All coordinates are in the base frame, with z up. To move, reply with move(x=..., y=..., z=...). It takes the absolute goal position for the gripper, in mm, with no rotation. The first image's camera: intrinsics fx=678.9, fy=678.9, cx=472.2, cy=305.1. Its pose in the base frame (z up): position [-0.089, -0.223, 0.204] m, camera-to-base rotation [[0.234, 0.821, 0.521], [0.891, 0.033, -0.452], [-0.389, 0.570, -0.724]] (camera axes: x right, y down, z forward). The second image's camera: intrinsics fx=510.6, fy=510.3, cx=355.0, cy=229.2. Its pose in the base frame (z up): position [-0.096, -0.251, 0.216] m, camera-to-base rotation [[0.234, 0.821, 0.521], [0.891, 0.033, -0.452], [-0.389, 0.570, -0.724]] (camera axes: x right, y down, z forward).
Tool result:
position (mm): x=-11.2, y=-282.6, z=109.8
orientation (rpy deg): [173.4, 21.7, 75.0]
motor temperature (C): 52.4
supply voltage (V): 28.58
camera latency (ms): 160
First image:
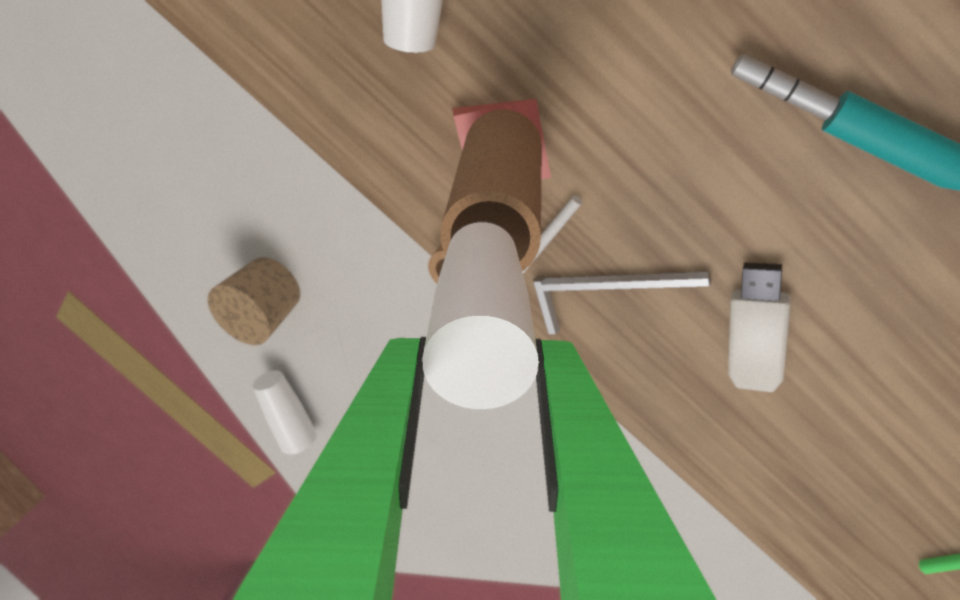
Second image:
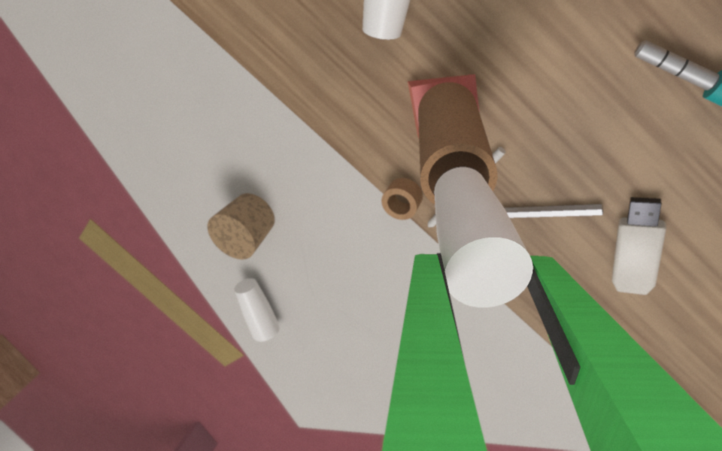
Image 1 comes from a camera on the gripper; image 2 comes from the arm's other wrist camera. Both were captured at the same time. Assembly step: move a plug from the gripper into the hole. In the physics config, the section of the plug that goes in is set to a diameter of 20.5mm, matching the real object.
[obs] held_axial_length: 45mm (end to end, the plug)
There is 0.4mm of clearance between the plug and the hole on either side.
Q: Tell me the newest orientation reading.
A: [173.4, 21.7, 75.0]
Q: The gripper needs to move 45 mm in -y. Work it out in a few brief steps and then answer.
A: Now at x=-11.2, y=-282.6, z=109.8
Move by x=0.0, y=-45.0, z=0.0
x: -11.2 + 0.0 = -11.2
y: -282.6 - 45.0 = -327.6
z: 109.8 + 0.0 = 109.8
So: move(x=-11.2, y=-327.6, z=109.8)
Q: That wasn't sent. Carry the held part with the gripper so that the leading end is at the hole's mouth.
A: move(x=-7.6, y=-287.1, z=95.6)
